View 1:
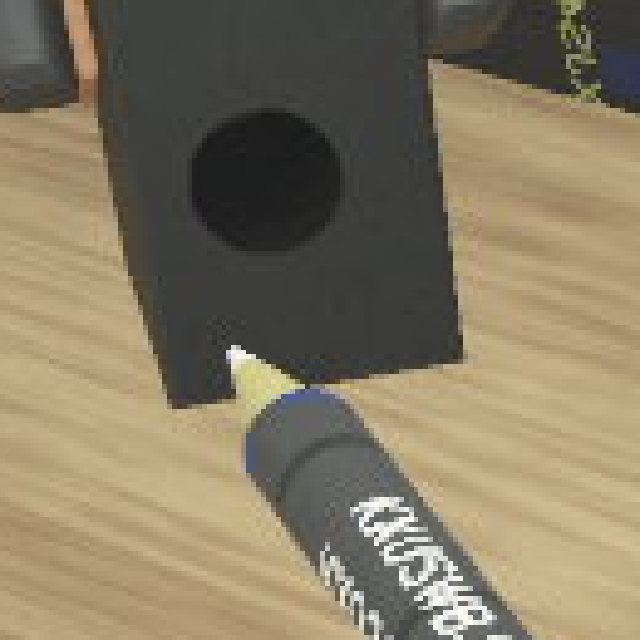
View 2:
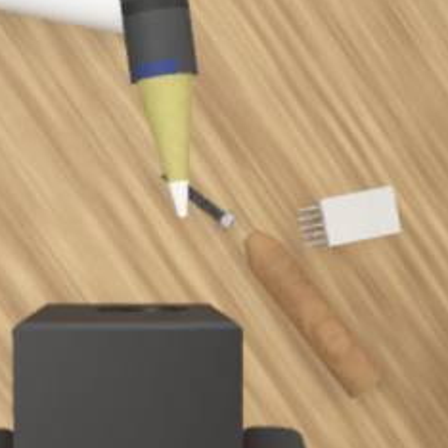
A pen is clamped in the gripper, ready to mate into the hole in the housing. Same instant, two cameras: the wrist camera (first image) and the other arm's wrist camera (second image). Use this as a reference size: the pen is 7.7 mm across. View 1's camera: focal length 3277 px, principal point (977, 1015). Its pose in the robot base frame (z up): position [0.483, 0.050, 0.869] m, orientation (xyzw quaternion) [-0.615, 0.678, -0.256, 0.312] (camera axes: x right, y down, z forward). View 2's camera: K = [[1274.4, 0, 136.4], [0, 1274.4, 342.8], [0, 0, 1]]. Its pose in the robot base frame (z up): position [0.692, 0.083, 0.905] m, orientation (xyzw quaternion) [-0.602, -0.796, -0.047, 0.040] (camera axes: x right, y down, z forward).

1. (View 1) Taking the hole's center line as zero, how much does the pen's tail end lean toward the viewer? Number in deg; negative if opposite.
0
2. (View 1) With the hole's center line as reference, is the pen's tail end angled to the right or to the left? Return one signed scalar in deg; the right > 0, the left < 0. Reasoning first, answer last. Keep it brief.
Leading end at (234, 352)
30 mm back along its center line: (375, 543)
If it were straight, that would be at (311, 569)
The difference has a component of 68.8 px to the right
At about 16.97 px/mm, that's 68.8 / 16.97 = 4.1 mm
Its tail end leans asin(4.1 / 30) = 8° that way, so its leading end points to the left
Final answer: 8
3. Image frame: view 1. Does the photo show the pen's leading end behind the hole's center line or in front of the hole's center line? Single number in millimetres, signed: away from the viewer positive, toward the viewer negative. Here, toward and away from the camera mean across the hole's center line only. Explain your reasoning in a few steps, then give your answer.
View 1: leading end at (234, 352), hole at (265, 182)
View 2: leading end at (182, 216), hole at (141, 309)
Let g be the gap along the axis, d the offset away from view 1's camera, and s the offset to the right in view 1
s ≈ -6.0 mm
In view 1 it looks 9.3 mm out along the axis: 0.4 g + 0.92 d + 0.03 s = 9.3
In view 2 it looks 10.6 mm out along the axis: 1.0 g + 0.05 d - 0.01 s = 10.6
Solving: g = 10.2 mm, d = 5.8 mm
Final answer: 5.8
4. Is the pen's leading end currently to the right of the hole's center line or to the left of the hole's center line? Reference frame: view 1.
left
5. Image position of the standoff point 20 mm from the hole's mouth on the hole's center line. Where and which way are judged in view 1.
(317, 306)
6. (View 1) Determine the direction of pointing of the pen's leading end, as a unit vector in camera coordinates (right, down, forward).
[-0.45, -0.52, 0.73]
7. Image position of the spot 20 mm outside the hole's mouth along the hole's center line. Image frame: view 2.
(141, 125)
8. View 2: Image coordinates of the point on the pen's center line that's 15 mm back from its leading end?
(165, 84)
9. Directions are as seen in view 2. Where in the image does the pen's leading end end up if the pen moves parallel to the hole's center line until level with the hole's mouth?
(182, 306)
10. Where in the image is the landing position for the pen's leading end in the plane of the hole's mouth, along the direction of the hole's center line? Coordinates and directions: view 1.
(211, 288)
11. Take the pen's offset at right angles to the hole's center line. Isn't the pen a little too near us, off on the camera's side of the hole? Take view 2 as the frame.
No
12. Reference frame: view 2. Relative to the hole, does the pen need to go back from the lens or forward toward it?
Forward toward the lens, 7.0 mm.
